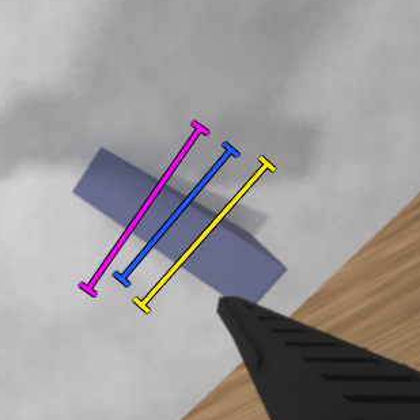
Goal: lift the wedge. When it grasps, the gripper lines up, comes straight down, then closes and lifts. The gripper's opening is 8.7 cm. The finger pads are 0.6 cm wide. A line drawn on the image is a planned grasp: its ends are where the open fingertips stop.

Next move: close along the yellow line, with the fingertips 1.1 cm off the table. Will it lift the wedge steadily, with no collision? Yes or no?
Yes
